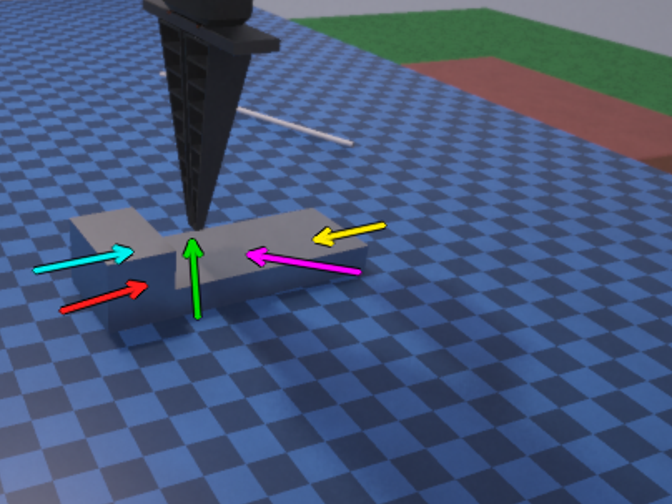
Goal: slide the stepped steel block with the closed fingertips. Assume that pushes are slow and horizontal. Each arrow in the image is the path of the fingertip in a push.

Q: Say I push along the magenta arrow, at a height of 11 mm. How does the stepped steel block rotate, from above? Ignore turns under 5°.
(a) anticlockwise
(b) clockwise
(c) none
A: a
